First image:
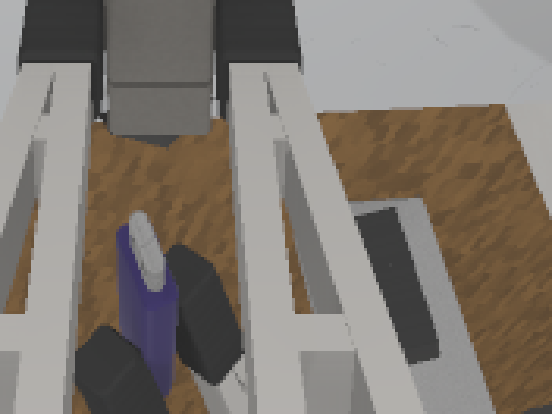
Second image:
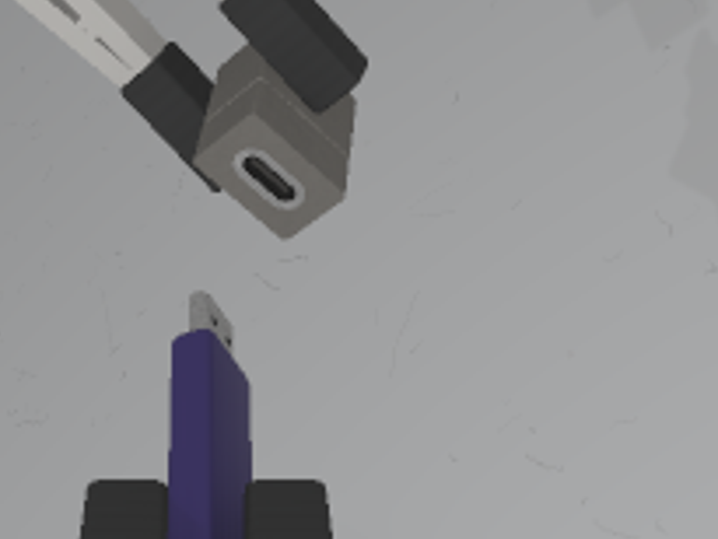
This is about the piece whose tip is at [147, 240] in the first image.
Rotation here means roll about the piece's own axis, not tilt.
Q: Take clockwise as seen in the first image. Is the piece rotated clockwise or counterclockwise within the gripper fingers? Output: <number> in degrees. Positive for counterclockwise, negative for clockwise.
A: -25
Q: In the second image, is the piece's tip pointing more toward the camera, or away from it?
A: Away
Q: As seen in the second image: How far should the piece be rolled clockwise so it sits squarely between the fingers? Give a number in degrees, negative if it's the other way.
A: +25
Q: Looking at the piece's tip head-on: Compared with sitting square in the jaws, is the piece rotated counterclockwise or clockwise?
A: Clockwise
